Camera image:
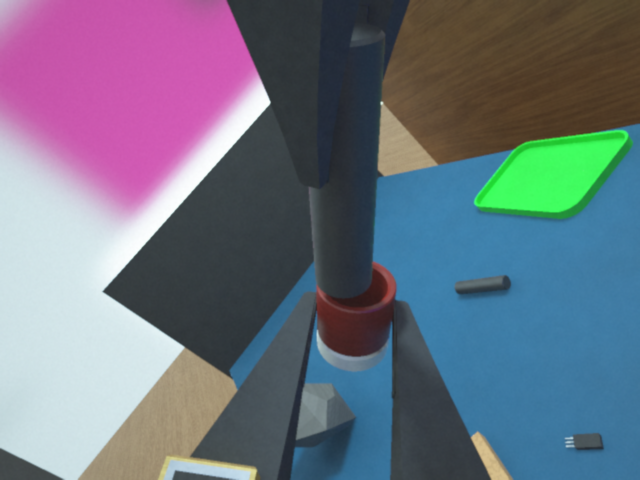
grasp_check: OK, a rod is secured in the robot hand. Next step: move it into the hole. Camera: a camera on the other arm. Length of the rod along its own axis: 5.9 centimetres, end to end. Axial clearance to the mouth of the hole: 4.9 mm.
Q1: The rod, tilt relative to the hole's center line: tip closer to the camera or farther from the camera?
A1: farther
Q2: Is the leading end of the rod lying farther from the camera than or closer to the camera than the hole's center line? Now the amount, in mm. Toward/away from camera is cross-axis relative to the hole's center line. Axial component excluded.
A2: closer, 4 mm
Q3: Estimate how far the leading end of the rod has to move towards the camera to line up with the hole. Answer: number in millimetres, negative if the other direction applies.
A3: -4
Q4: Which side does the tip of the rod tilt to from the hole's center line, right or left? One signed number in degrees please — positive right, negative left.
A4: 2
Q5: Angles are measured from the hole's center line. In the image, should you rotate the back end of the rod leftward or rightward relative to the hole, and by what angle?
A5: Rightward, 2°
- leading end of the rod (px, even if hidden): (343, 279)
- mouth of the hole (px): (356, 282)
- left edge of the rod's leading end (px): (318, 278)
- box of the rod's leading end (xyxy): [318, 262, 368, 297]
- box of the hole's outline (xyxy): [324, 262, 388, 305]
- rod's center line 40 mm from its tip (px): (342, 137)
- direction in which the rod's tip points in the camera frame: [0.05, 0.77, 0.64]
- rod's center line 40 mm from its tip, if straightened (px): (349, 133)
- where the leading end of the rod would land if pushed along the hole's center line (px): (343, 292)
